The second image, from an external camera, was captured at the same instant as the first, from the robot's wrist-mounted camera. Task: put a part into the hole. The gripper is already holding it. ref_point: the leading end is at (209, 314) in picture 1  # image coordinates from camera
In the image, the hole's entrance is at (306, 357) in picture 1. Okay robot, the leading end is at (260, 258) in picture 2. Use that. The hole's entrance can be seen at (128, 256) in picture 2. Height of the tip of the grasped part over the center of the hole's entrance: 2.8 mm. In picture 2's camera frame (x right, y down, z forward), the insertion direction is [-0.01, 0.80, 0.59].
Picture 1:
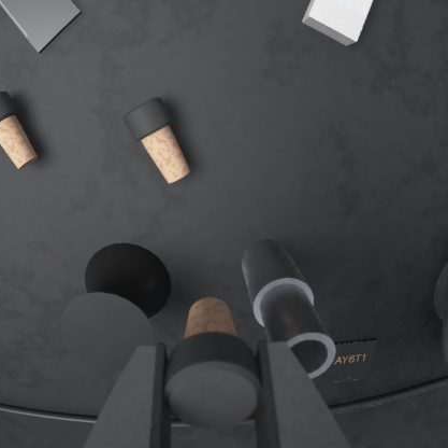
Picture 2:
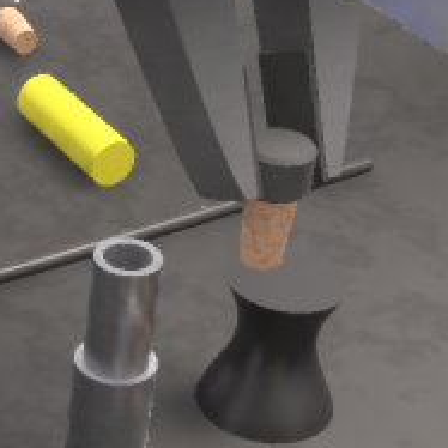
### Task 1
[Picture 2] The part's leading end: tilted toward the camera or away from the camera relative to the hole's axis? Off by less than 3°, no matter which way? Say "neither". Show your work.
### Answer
Leading end at (260, 258)
20 mm back along its center line: (273, 182)
If it were straight, that would be at (273, 182)
The difference has a component of 0.0 px away from the camera
At about 2.24 px/mm, that's 0.0 / 2.24 = 0.0 mm
Its rear end leans asin(0.0 / 20) = 0° that way
Answer: neither
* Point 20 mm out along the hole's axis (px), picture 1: (326, 407)
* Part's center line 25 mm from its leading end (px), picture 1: (212, 384)
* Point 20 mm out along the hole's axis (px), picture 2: (137, 181)
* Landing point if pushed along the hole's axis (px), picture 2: (258, 268)
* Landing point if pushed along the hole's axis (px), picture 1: (209, 309)

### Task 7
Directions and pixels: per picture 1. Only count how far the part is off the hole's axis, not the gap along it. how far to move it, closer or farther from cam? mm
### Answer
farther, 22.2 mm
